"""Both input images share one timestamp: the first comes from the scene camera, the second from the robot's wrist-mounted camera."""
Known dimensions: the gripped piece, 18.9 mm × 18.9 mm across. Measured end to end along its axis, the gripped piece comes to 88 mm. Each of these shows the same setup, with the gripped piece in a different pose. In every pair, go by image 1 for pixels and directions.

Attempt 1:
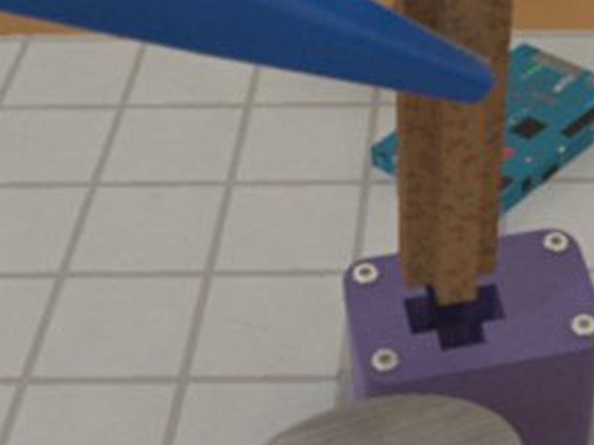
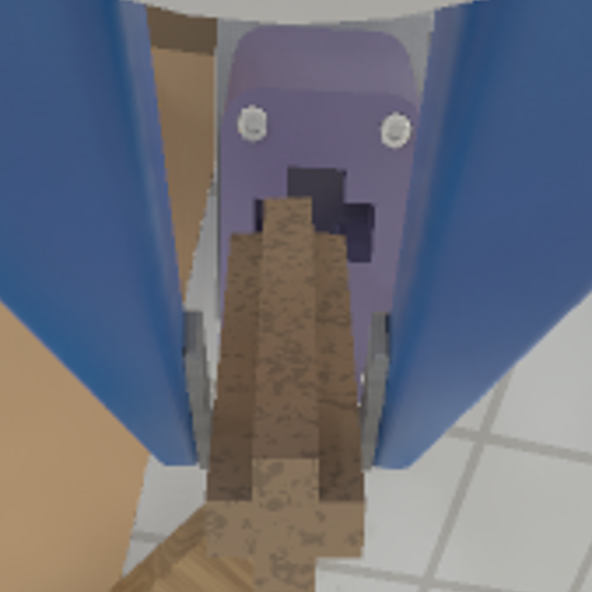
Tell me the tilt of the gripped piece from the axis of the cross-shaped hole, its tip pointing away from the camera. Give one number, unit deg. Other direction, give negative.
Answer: -1

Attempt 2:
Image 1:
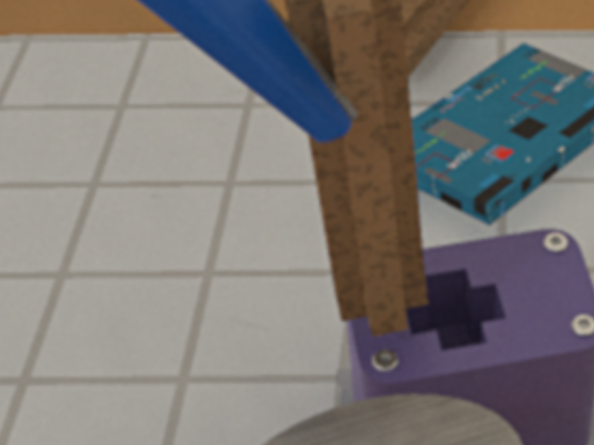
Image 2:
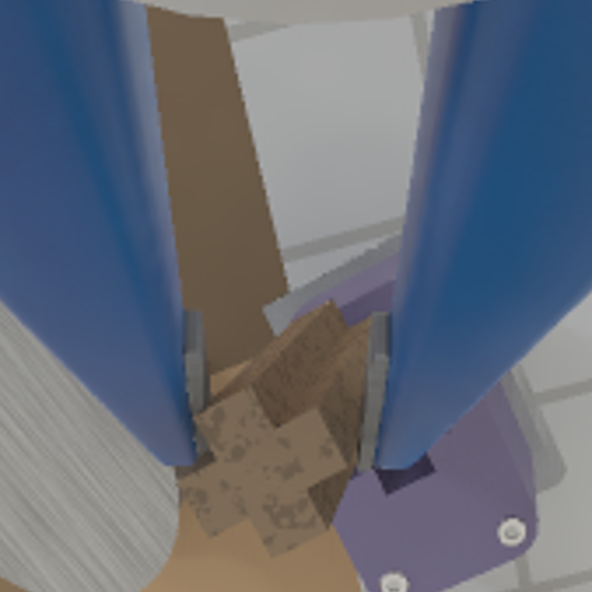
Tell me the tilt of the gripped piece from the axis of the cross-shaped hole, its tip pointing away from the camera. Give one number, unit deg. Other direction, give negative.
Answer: 0

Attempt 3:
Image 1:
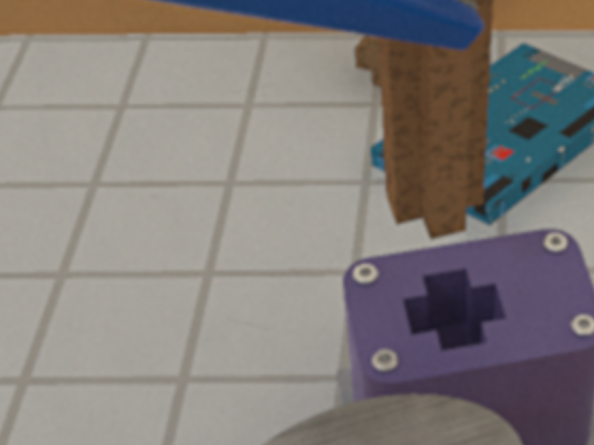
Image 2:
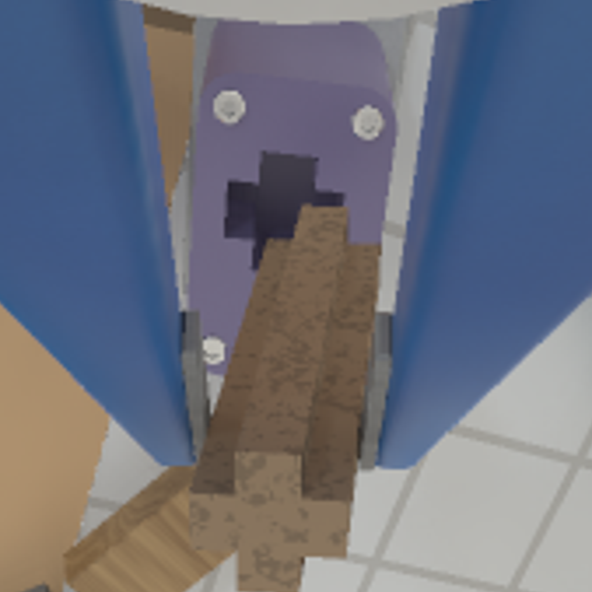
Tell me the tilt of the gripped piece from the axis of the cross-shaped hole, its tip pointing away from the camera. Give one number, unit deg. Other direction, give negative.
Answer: 5
